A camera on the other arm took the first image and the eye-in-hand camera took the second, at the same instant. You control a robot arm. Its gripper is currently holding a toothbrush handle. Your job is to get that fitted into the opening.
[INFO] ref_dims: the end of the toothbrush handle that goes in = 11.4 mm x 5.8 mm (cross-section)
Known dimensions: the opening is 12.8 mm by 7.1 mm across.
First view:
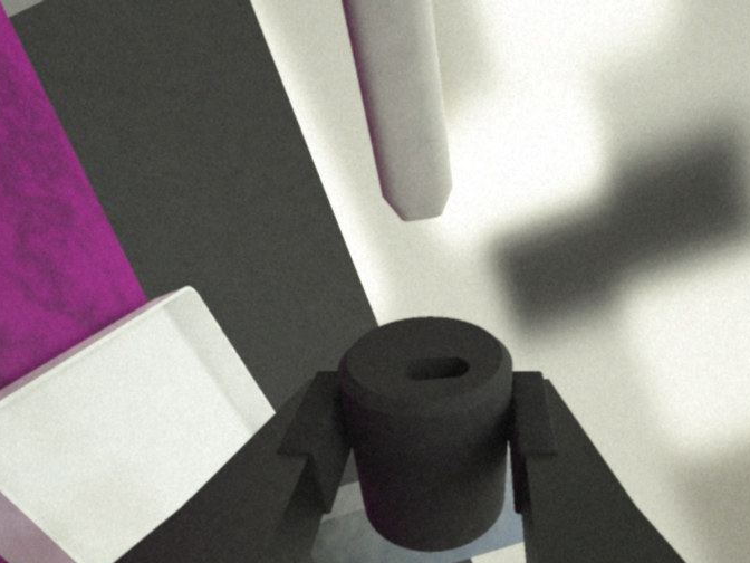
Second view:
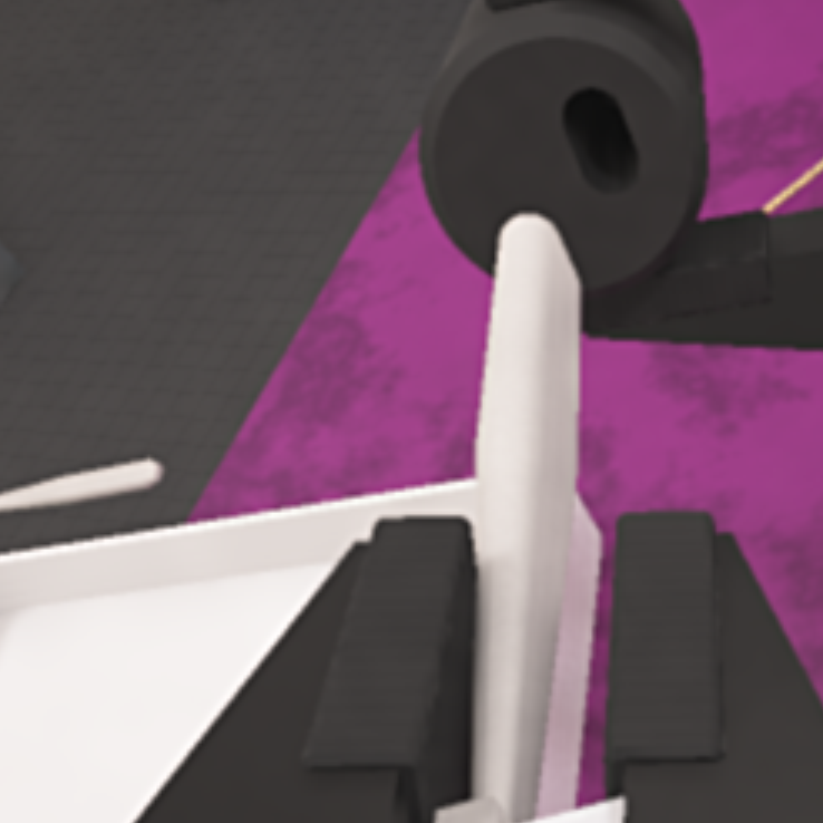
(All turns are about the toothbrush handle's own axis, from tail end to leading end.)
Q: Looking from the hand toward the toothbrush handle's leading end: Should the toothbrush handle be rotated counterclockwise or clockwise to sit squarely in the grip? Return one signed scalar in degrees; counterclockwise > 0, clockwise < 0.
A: -18.3

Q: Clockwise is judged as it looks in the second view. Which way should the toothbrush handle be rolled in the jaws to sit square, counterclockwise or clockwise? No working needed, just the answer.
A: clockwise

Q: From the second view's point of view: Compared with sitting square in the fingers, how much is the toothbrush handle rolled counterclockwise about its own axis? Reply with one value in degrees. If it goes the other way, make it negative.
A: 18.3
